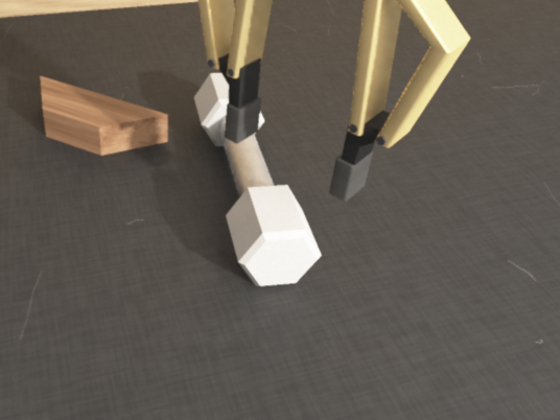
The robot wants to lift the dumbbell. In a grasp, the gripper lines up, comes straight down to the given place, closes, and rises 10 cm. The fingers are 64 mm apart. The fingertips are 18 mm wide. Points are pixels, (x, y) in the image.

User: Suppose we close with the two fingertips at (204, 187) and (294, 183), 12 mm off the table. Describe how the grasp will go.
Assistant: It's held firmly, and lifts cleanly.
